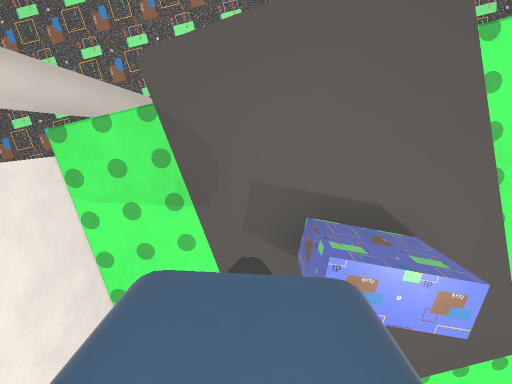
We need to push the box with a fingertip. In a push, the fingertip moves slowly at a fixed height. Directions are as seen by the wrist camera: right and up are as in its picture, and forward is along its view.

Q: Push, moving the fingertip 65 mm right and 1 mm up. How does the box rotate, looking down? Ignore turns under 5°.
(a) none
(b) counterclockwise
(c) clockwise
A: c

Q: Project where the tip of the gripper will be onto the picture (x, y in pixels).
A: [353, 259]

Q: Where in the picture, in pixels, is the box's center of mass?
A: [374, 268]

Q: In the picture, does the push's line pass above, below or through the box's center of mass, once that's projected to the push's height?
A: Above it

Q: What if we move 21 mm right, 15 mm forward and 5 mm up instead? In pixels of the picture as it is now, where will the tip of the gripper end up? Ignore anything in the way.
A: [280, 247]

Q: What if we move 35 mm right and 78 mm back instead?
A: [348, 320]

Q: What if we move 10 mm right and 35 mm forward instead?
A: [263, 248]

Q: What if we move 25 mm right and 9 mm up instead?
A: [289, 246]
